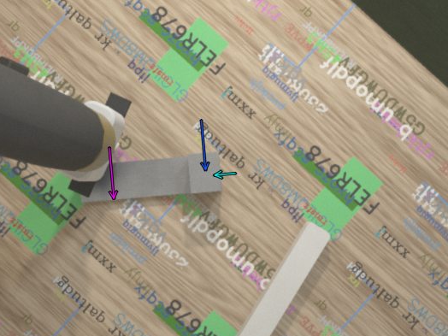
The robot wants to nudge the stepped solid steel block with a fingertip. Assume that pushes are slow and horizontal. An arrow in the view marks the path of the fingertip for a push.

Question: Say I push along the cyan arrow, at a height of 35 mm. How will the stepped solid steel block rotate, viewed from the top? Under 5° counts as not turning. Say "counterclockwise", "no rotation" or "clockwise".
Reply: no rotation
